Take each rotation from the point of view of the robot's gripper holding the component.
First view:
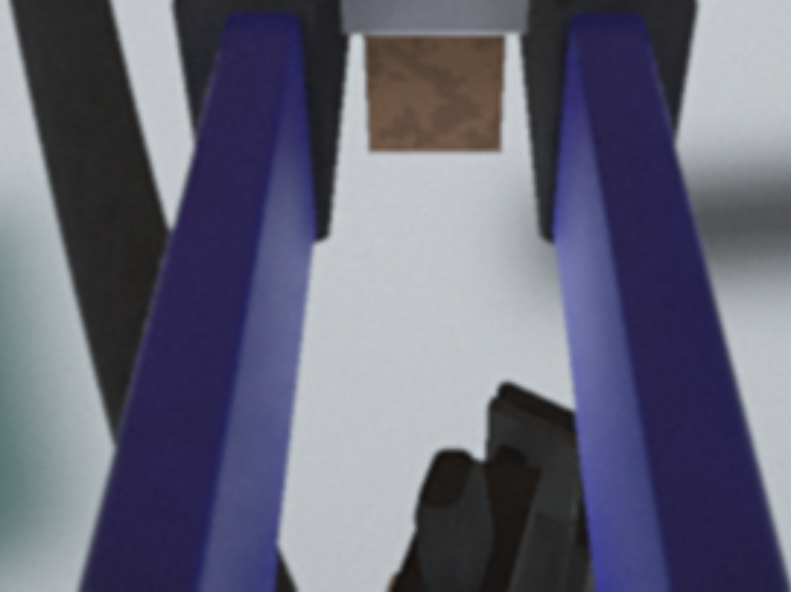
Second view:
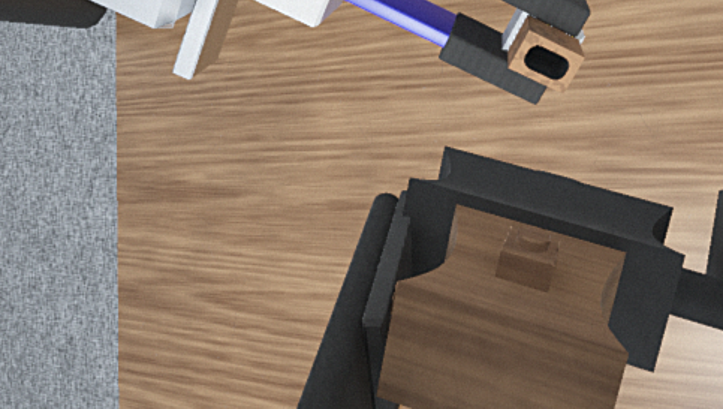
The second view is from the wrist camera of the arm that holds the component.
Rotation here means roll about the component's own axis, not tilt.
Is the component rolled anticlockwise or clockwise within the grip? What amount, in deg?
12° clockwise
